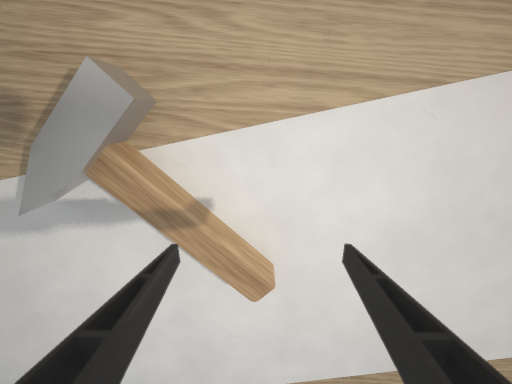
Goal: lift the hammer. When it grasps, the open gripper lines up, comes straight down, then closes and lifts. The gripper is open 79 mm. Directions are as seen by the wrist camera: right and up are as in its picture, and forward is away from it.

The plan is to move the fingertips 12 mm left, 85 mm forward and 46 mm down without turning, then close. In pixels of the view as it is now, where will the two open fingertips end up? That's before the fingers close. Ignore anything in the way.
(199, 279) and (290, 279)

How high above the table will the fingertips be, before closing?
11 mm

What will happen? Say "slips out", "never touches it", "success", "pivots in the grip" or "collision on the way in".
pivots in the grip

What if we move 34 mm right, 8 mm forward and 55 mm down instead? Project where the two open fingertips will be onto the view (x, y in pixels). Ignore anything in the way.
(250, 353) and (403, 354)

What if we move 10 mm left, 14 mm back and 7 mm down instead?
(143, 277) and (332, 278)

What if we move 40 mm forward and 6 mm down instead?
(199, 245) and (319, 245)
